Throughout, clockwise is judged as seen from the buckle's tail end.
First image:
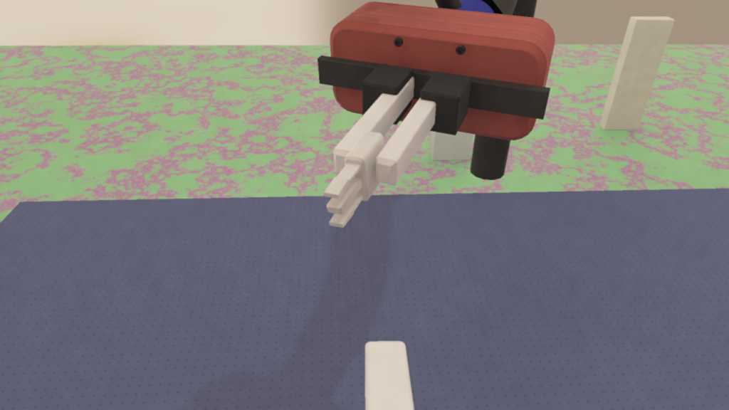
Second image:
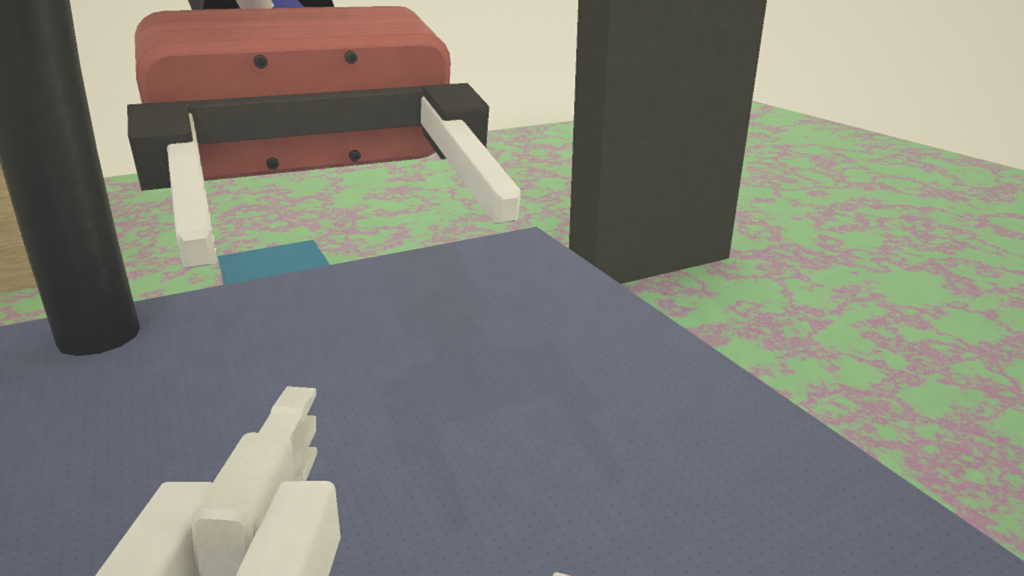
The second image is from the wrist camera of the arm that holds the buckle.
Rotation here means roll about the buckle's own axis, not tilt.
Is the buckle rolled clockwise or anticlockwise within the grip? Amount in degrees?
5 degrees clockwise
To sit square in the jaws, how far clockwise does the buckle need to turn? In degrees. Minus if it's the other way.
-5
